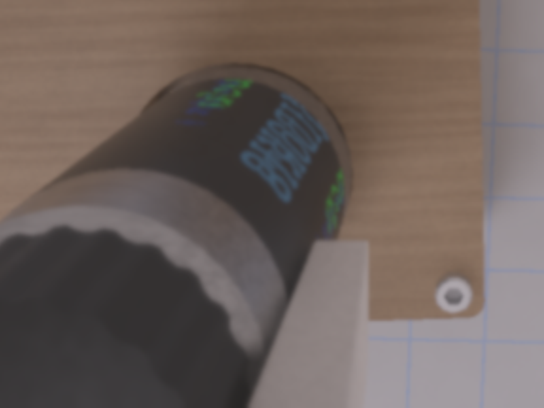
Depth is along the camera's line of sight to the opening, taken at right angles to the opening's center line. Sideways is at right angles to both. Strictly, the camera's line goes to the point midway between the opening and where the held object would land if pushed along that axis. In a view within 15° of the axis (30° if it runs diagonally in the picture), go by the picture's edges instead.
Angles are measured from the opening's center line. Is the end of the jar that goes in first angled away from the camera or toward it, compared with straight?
away
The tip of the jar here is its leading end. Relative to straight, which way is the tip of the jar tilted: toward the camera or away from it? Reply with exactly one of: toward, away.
away
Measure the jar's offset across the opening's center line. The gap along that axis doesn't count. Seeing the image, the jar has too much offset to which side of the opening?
The right
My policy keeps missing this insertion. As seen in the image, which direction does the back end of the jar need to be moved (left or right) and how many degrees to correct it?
Right, 4 degrees
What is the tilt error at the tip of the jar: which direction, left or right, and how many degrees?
Right, 4°
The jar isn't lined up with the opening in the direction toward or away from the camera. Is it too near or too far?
Too near
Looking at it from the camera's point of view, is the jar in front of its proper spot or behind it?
front
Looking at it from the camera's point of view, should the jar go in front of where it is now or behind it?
behind
